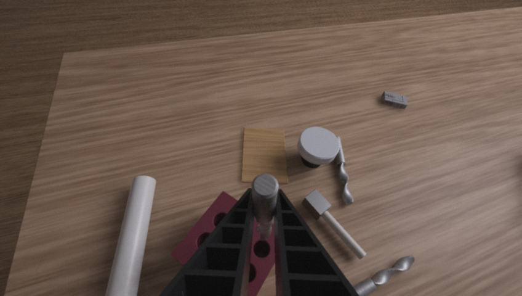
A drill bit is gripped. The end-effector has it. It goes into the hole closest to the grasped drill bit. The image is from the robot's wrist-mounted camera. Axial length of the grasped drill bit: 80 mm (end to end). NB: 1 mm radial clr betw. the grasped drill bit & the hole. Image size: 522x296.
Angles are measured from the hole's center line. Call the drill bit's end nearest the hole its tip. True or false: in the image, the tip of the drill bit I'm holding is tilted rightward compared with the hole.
True
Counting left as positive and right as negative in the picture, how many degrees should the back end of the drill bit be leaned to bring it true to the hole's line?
-4.6°
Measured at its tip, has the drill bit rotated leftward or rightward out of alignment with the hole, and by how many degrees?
Rightward, 4.6°
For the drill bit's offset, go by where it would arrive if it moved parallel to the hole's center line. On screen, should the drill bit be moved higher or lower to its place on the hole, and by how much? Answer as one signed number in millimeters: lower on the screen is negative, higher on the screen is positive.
-4.9 mm
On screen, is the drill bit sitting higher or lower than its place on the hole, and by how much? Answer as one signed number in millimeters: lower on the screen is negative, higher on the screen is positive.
+4.9 mm
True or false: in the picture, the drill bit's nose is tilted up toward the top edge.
True
